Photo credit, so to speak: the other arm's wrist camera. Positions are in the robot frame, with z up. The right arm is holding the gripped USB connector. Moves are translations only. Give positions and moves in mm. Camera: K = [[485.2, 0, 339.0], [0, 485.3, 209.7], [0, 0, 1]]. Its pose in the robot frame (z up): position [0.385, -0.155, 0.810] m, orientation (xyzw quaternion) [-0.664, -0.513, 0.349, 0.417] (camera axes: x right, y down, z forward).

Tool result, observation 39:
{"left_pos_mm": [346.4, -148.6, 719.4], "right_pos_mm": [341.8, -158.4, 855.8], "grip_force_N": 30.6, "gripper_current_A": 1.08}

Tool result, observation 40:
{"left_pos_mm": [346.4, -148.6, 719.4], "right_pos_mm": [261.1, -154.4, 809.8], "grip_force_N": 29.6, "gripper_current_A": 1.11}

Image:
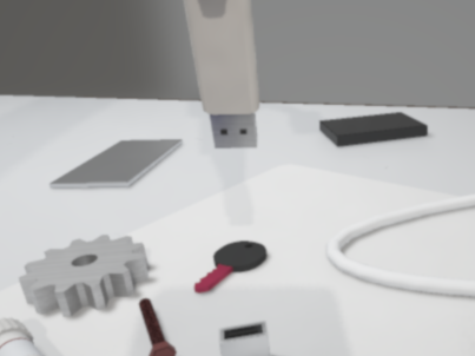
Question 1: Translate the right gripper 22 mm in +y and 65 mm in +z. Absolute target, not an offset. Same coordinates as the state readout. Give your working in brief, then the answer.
Now at [261.1, -154.4, 809.8]
Move by [0.0, 22.0, 65.0]
x: 261.1 + 0.0 = 261.1
y: -154.4 + 22.0 = -132.4
z: 809.8 + 65.0 = 874.8
Final answer: [261.1, -132.4, 874.8]
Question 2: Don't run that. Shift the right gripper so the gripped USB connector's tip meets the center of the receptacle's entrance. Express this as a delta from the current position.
[4.1, -5.5, -62.3]
